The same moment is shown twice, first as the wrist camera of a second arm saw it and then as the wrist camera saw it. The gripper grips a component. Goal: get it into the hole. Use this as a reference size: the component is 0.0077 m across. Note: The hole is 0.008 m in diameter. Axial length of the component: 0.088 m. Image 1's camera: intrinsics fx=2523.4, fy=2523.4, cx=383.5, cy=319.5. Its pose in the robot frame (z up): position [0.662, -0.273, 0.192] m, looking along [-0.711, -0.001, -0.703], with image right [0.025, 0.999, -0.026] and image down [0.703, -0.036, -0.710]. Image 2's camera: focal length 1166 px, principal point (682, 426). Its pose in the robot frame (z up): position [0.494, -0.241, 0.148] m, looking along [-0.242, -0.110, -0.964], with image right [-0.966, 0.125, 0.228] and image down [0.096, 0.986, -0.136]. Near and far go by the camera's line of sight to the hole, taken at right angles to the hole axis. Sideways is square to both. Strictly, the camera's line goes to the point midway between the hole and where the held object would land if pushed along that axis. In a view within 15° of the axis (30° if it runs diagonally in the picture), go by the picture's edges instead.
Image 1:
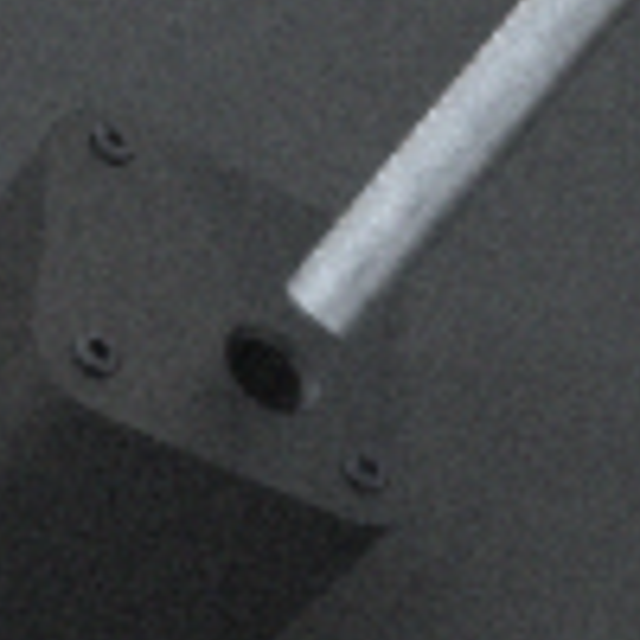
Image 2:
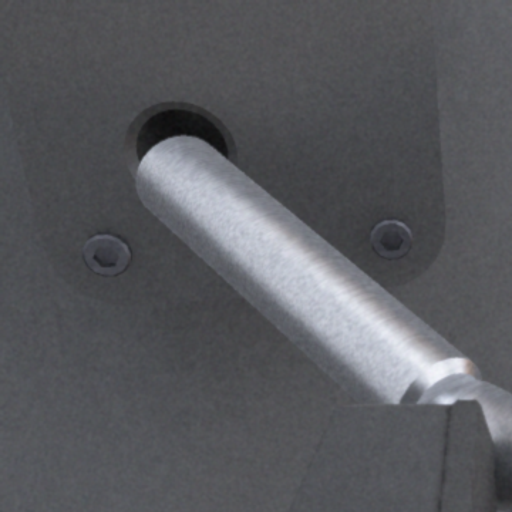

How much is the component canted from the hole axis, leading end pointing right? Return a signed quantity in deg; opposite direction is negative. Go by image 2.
-34
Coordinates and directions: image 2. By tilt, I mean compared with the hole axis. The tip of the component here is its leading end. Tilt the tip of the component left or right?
Right
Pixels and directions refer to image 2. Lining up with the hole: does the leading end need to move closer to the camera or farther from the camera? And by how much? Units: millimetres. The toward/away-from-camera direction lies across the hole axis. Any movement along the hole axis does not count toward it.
farther, 0.1 mm
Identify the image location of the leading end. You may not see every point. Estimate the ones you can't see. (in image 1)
(311, 324)
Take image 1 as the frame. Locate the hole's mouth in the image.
(271, 369)
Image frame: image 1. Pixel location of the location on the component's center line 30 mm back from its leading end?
(538, 51)
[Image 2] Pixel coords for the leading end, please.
(175, 173)
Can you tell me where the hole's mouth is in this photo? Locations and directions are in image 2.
(181, 154)
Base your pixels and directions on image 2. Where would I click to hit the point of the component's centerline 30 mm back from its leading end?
(370, 343)
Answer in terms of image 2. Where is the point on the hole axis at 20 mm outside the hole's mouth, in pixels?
(155, 223)
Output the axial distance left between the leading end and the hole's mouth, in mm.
6.4 mm
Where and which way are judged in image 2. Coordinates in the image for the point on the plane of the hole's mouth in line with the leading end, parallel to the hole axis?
(182, 154)
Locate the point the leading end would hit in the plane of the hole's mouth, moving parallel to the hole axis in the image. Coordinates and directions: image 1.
(271, 368)
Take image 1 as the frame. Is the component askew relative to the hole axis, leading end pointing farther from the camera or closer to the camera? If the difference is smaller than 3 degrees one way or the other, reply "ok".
closer
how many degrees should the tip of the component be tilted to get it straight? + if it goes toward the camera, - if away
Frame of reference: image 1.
-34°
